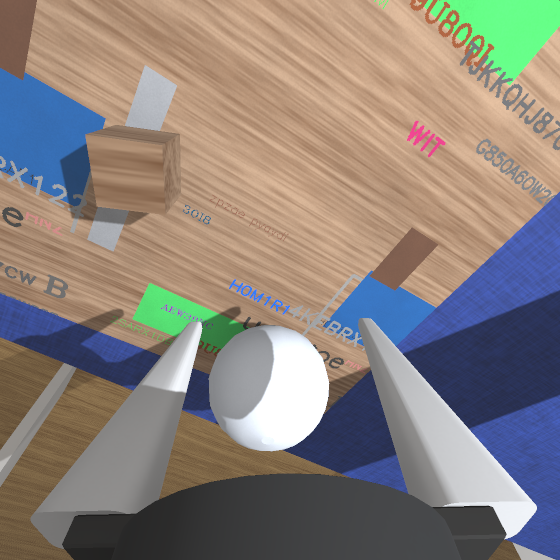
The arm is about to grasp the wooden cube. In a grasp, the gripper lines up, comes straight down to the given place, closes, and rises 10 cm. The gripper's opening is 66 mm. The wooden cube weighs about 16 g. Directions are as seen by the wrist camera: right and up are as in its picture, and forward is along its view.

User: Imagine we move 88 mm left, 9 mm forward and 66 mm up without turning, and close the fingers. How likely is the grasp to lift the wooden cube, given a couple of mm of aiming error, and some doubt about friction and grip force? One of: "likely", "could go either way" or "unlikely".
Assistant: unlikely

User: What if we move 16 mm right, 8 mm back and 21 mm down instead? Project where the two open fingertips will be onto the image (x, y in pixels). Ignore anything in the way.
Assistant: [236, 380] and [402, 377]

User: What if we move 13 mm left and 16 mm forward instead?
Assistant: [183, 321] and [323, 318]

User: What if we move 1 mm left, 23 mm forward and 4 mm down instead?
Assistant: [211, 328] and [345, 325]

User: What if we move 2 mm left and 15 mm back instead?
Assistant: [186, 331] and [361, 327]

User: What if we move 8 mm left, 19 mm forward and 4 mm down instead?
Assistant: [195, 328] and [333, 325]

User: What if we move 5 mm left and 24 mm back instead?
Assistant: [171, 336] and [361, 332]

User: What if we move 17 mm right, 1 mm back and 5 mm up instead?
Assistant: [241, 313] and [398, 310]

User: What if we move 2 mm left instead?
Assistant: [196, 325] and [353, 322]
